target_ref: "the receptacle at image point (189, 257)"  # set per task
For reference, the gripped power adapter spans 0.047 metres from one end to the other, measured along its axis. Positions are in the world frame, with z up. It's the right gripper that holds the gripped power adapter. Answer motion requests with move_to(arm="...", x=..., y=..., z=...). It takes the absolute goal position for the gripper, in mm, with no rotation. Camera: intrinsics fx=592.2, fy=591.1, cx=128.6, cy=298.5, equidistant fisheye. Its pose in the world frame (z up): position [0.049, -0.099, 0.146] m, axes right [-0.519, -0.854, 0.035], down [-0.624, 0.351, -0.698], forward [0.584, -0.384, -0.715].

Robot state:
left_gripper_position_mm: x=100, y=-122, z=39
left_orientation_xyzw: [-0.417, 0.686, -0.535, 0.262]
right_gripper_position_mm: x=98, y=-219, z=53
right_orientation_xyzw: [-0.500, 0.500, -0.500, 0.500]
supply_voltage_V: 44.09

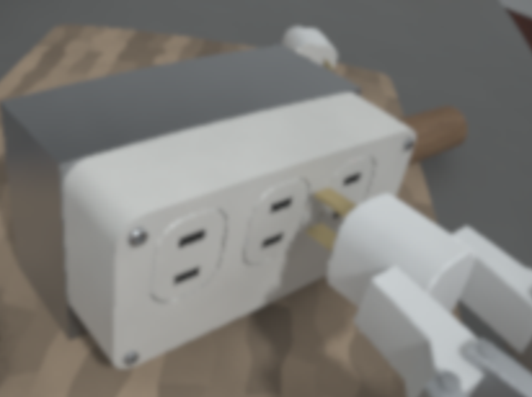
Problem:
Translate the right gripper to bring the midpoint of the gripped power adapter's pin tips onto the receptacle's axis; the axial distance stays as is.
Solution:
move_to(arm="right", x=98, y=-174, z=52)

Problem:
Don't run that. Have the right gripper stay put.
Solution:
move_to(arm="right", x=98, y=-219, z=53)
